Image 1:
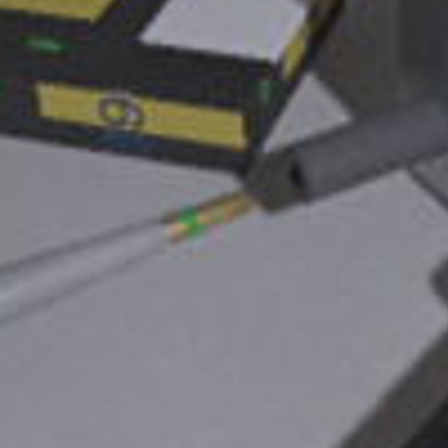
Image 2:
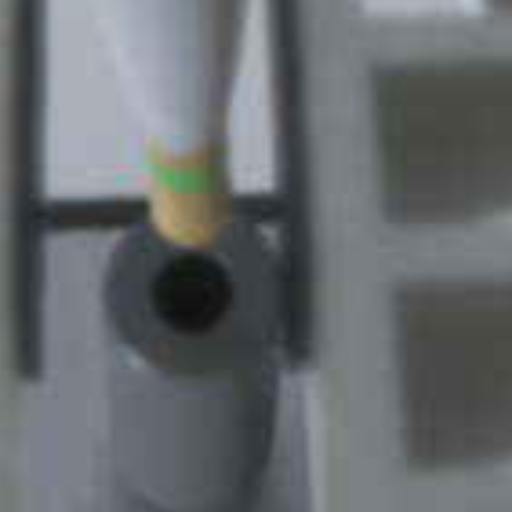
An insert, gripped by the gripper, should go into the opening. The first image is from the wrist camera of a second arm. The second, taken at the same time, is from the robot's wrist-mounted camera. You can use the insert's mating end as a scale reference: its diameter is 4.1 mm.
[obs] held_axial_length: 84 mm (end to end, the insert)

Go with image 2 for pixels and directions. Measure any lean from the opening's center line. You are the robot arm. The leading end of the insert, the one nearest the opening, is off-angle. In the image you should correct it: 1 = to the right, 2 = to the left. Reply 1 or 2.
2

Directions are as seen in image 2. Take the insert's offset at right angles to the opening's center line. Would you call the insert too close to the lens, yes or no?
No

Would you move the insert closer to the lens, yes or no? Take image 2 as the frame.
Yes
